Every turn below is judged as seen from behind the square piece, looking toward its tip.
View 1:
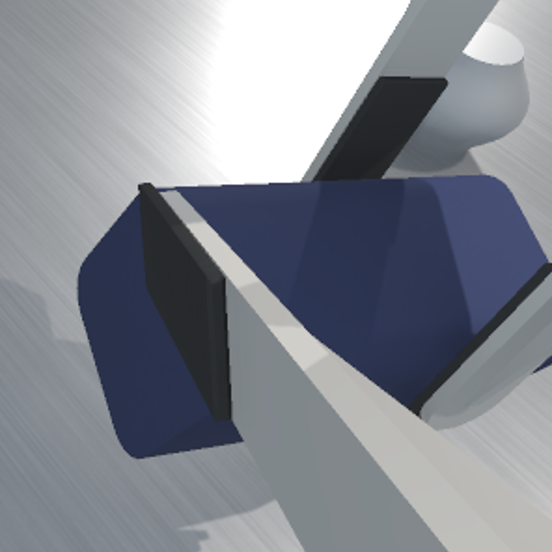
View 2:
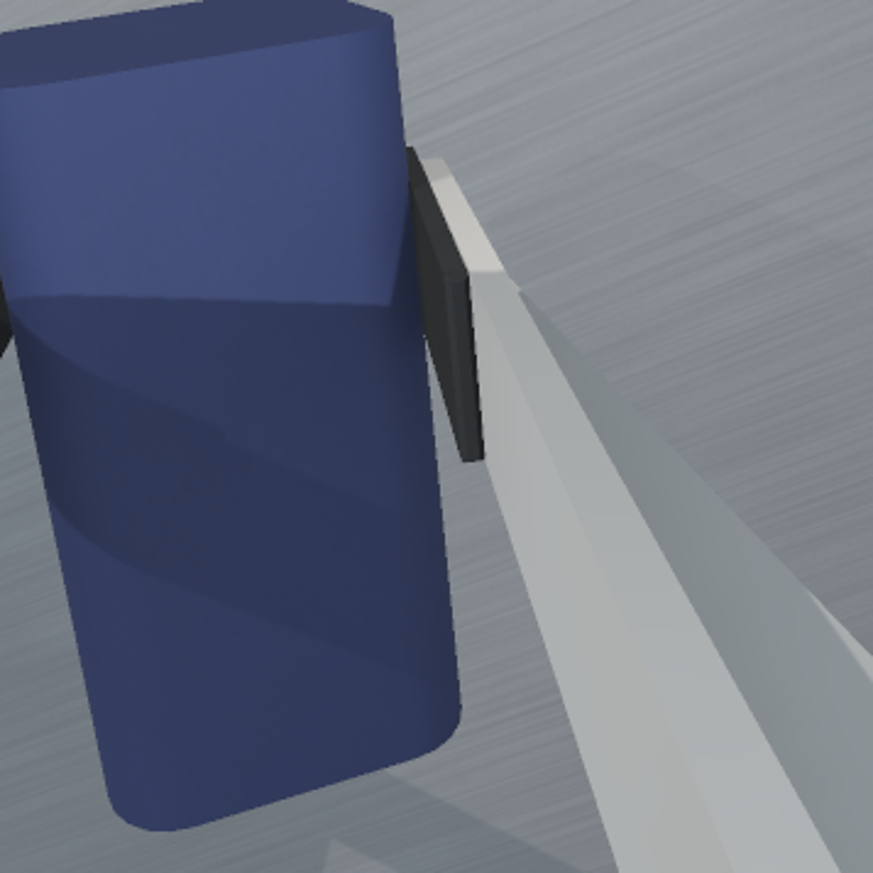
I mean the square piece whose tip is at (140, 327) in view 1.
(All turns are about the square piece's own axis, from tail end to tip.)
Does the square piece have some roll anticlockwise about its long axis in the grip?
Yes
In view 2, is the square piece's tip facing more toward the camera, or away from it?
Away
